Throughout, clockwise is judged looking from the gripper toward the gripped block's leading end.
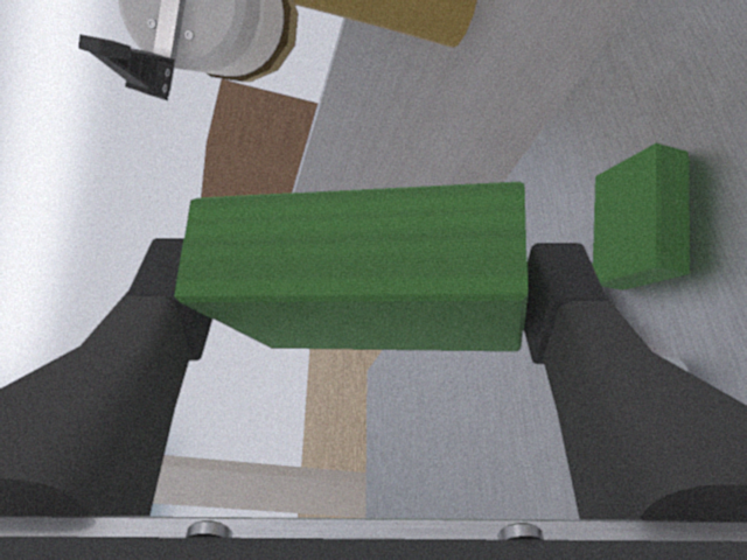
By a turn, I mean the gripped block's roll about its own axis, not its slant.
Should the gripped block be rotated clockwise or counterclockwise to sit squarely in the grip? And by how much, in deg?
13° clockwise
